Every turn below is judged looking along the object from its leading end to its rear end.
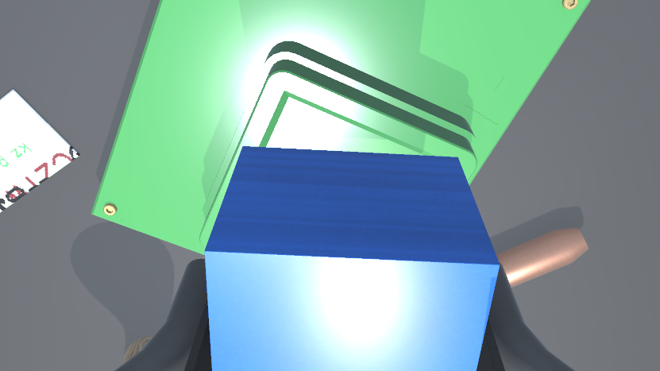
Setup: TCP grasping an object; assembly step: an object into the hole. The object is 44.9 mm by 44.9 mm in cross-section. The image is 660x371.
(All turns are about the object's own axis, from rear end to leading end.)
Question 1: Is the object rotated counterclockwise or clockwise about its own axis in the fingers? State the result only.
Counterclockwise
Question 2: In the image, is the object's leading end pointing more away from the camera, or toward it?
Away
